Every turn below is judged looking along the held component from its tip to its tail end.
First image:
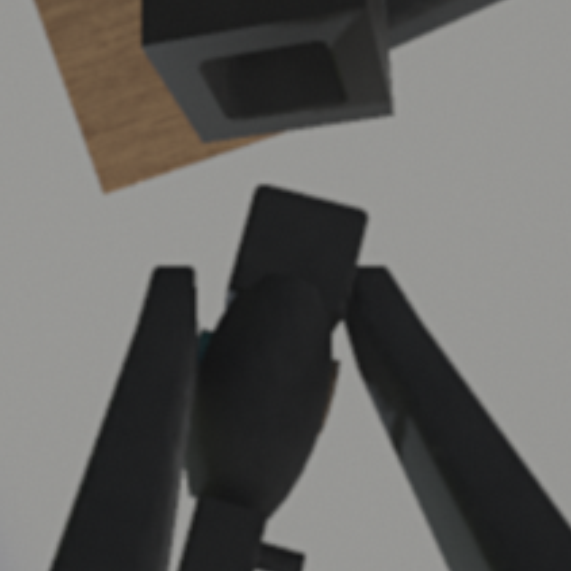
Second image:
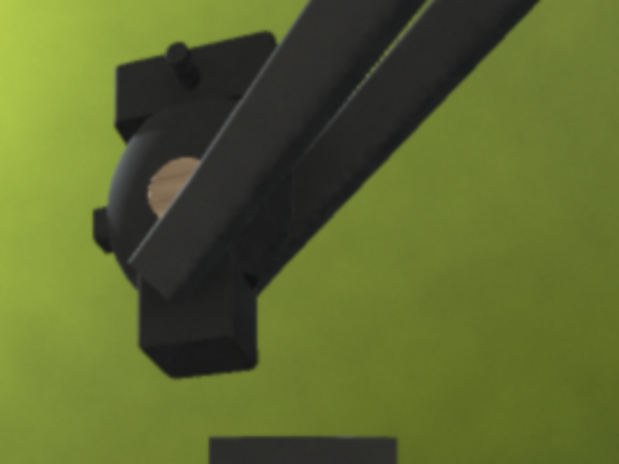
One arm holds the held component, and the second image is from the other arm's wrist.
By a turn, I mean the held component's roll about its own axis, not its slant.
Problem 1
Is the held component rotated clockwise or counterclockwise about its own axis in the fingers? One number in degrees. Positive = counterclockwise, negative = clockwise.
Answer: -1
